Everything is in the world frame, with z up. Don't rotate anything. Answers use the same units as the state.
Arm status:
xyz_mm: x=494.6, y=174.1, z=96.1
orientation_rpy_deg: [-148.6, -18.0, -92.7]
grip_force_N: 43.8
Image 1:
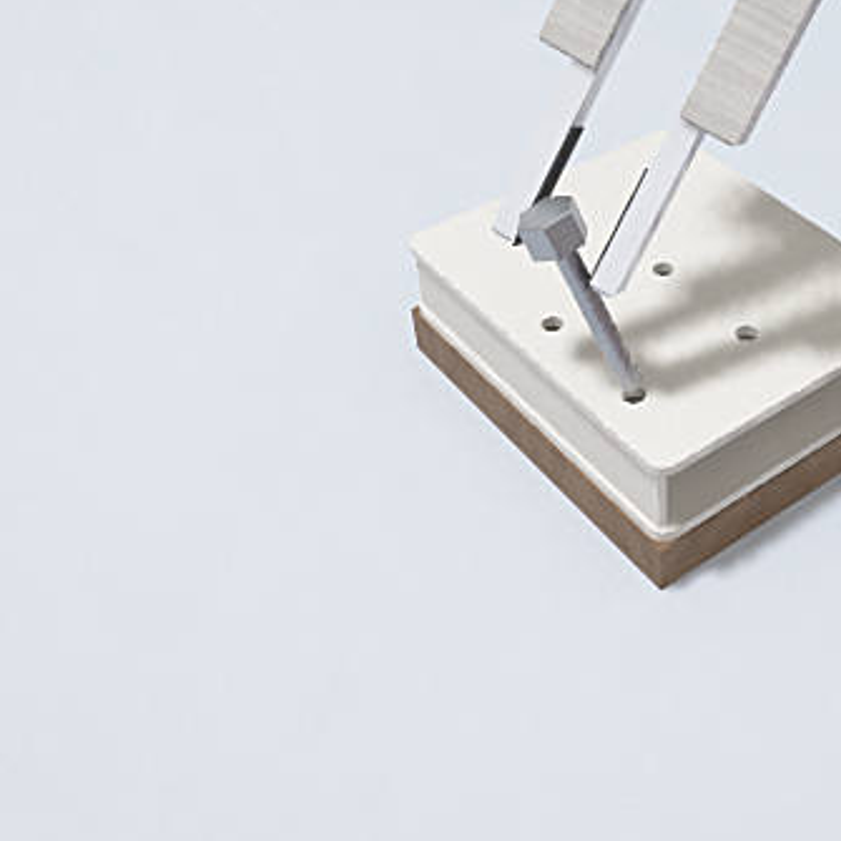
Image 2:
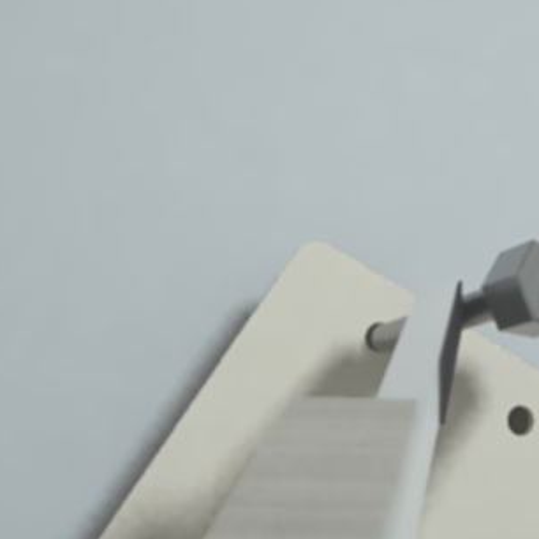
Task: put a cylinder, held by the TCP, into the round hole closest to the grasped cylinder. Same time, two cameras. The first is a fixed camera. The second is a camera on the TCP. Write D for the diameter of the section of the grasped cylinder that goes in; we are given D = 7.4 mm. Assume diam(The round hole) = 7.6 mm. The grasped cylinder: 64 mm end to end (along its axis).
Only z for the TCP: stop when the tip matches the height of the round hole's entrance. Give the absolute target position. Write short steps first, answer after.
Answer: Now at x=494.6, y=174.1, z=96.1
Move by x=0.0, y=0.0, z=-4.0
x: 494.6 + 0.0 = 494.6
y: 174.1 + 0.0 = 174.1
z: 96.1 - 4.0 = 92.1
So: x=494.6, y=174.1, z=92.1
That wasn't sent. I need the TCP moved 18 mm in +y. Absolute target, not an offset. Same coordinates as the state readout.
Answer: x=494.6, y=192.1, z=96.1
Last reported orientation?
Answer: [-148.6, -18.0, -92.7]
